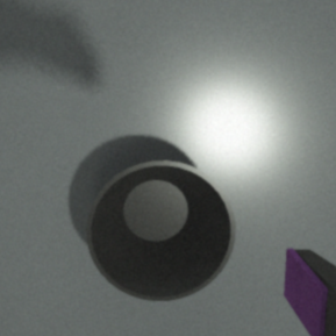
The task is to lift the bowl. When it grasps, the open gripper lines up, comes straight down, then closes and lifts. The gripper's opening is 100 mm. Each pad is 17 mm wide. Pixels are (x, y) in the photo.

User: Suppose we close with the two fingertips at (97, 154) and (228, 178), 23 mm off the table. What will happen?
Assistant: It slips out as the fingers close.
